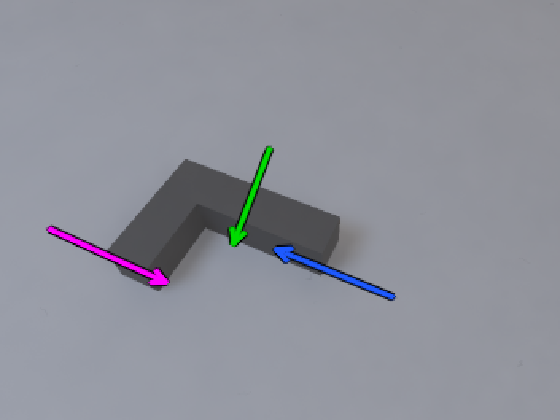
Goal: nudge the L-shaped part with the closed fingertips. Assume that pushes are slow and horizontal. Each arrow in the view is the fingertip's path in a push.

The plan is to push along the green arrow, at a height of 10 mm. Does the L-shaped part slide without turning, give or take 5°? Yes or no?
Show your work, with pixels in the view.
The push goes from (269, 149) to (233, 243).
In the view, it goes mostly down.
The center of mass is at (223, 222).
The push's line passes right of the center of mass.
Pushing down, right of the center of mass, turns it clockwise.
Answer: No
